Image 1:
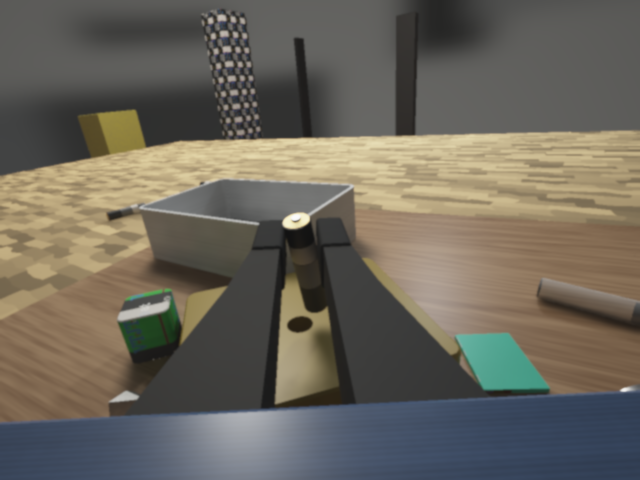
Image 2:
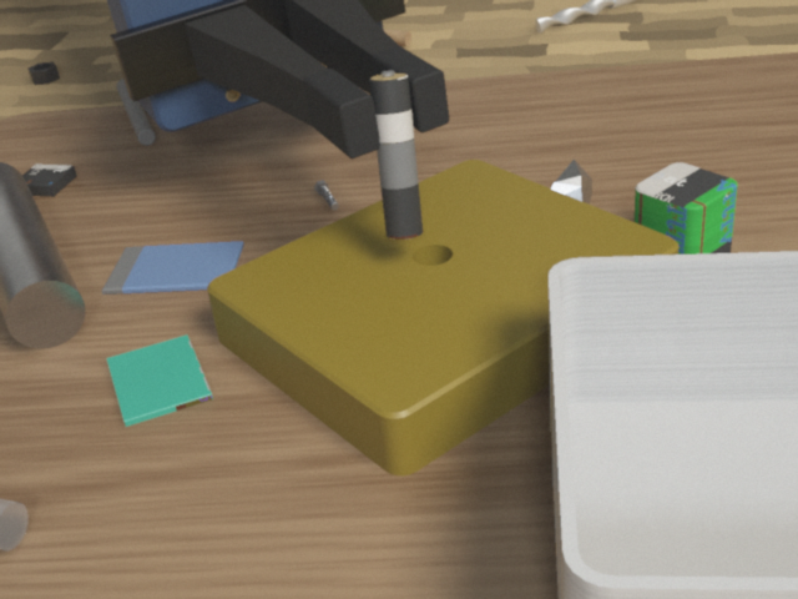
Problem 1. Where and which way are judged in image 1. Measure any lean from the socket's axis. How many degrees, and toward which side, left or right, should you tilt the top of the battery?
6 degrees, right

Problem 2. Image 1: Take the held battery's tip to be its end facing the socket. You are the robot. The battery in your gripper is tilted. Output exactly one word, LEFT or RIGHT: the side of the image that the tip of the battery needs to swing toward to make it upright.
LEFT

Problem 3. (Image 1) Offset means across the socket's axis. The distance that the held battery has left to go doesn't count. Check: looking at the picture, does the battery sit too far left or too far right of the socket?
Too far right

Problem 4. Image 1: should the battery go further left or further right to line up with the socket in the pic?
further left

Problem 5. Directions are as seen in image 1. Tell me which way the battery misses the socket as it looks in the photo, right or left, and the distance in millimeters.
Right, 8.2 millimeters

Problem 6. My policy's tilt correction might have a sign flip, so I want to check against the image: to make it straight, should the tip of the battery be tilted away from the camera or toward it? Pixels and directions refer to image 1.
The tip should be tilted toward the camera.

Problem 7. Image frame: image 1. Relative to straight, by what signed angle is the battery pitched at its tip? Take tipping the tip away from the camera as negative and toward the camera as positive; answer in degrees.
-12°

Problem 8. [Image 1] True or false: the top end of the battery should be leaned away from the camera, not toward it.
True
